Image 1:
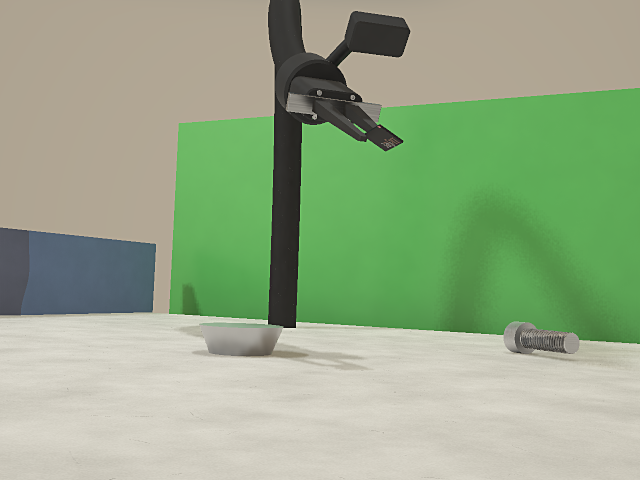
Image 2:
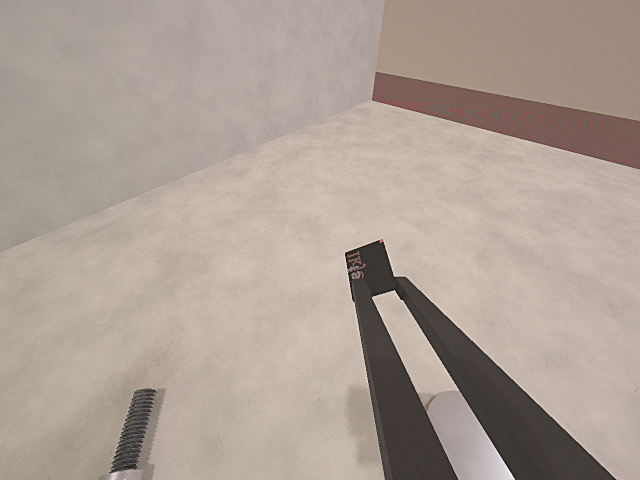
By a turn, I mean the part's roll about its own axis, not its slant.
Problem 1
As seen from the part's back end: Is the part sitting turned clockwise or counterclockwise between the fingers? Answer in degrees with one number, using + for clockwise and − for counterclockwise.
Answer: -29
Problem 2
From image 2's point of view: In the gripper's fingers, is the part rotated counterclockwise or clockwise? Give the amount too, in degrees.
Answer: Counterclockwise, 29°
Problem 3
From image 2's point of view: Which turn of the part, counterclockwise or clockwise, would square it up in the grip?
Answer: Clockwise
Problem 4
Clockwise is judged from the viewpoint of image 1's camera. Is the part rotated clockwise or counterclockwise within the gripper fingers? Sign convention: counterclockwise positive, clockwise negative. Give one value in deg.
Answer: -29
